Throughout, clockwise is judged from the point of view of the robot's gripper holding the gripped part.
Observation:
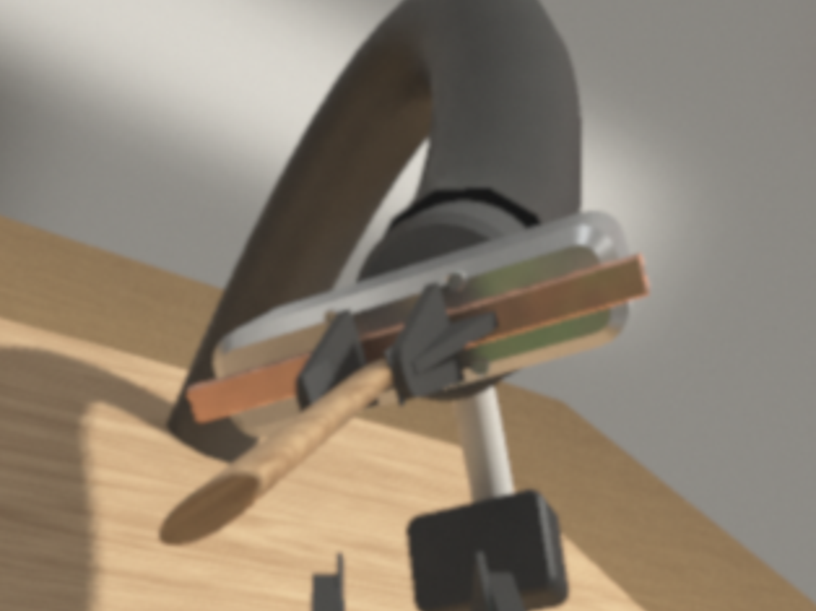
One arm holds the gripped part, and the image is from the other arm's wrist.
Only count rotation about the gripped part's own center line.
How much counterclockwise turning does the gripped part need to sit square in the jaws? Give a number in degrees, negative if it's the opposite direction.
+16
